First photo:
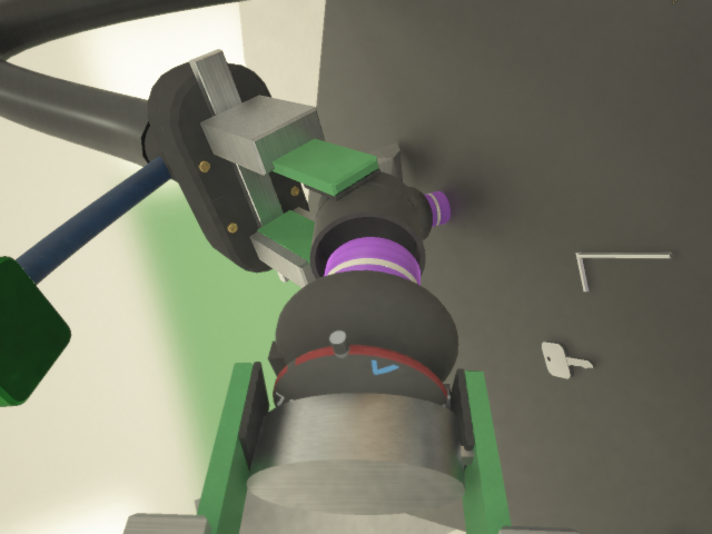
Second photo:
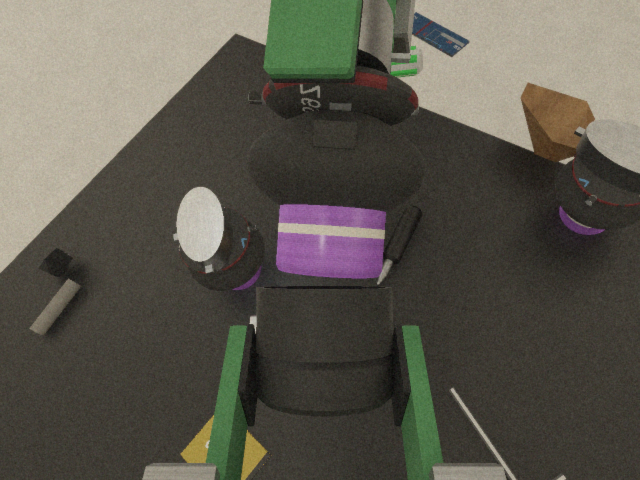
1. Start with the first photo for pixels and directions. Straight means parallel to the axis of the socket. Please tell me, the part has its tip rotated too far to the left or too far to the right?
Too far to the right.
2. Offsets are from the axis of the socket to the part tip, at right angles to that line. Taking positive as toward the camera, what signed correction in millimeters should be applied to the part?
+1 mm
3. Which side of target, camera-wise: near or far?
Far.
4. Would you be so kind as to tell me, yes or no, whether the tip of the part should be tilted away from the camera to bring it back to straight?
Yes
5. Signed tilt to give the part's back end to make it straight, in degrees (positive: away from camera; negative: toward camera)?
-5°
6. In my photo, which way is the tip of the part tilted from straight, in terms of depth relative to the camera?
Toward the camera
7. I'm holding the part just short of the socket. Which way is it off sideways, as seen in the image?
Right.
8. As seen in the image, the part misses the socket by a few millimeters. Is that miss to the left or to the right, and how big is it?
To the right, 2 mm
